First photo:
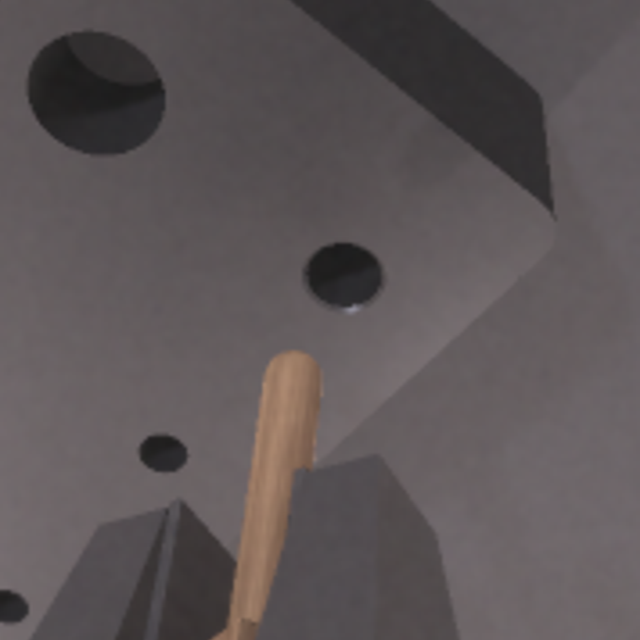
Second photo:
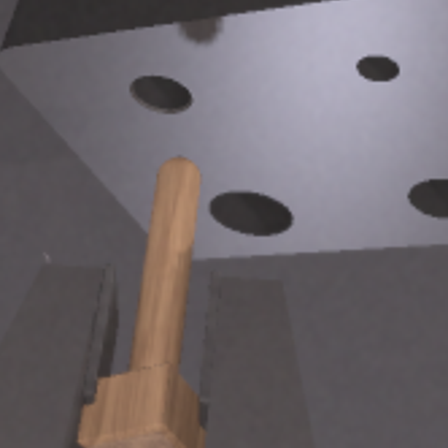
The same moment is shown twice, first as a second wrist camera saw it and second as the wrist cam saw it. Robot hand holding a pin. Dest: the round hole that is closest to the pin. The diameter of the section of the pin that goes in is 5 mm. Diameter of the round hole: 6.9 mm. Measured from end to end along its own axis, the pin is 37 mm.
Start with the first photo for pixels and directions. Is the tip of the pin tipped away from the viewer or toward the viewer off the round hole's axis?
toward

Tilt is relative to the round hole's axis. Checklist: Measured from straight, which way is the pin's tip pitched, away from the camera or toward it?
The tip is pitched 13° toward the camera.

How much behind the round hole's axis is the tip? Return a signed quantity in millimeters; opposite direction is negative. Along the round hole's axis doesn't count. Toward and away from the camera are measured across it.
+3
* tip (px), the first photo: (296, 358)
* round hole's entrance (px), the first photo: (344, 277)
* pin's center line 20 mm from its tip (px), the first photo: (272, 546)
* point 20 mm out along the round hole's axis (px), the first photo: (329, 408)
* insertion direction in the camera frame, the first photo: [0.01, -0.53, 0.85]
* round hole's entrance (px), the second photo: (161, 95)
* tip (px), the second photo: (180, 162)
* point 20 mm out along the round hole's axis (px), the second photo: (122, 241)
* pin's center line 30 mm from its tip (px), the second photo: (151, 390)
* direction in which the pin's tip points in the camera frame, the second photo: [0.03, -0.70, 0.71]
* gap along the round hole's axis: 9 mm
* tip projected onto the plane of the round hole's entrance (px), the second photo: (196, 96)
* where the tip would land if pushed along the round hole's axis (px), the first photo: (304, 300)
